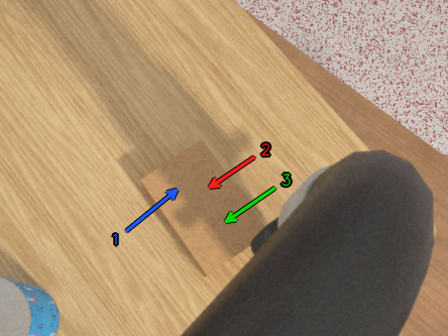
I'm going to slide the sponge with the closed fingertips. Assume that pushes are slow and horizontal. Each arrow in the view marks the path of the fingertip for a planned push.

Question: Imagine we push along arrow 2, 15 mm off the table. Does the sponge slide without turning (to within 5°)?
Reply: No
